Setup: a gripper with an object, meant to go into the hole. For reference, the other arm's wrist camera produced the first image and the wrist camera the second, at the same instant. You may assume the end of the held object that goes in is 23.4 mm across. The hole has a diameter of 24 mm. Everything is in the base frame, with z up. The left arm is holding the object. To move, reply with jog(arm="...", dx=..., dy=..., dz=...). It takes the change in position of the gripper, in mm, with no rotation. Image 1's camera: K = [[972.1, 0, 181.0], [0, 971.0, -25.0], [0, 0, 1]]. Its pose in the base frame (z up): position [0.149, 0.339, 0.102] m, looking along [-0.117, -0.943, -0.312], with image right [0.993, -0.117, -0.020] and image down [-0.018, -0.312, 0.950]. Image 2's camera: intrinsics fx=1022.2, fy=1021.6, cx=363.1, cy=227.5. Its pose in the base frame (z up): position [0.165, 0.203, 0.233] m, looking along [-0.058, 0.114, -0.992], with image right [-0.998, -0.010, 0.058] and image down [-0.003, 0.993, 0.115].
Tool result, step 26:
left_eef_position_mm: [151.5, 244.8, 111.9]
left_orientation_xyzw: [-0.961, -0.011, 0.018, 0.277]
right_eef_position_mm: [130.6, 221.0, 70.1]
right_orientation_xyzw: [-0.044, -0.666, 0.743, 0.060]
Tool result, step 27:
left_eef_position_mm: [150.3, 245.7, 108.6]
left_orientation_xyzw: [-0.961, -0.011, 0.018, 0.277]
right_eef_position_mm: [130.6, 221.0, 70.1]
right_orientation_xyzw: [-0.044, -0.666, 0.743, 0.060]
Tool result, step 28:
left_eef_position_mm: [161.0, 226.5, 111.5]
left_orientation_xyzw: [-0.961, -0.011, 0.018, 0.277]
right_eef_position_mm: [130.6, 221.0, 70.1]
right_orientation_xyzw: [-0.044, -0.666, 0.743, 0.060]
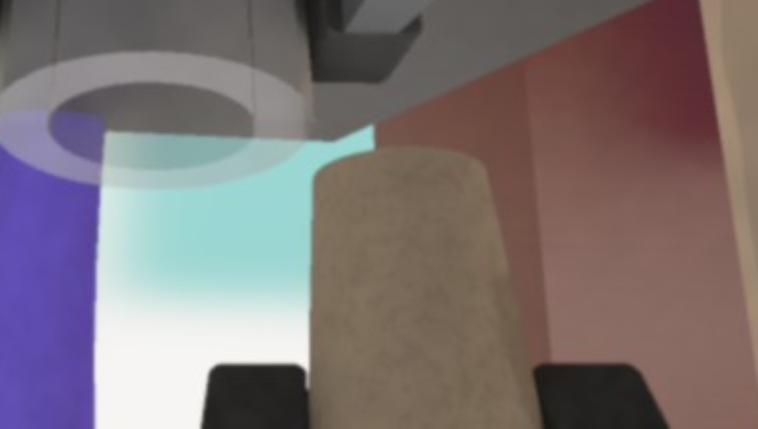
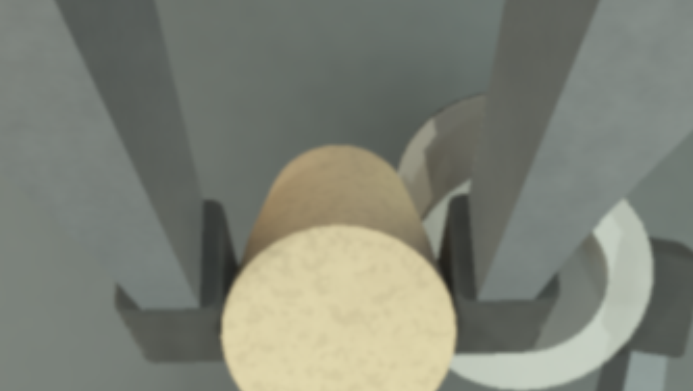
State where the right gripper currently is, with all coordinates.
[130.6, 221.0, 70.1]
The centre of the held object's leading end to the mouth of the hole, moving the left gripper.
jog(arm="left", dx=-28.5, dy=10.4, dz=-4.1)
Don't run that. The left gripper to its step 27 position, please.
jog(arm="left", dx=-10.7, dy=19.2, dz=-2.9)
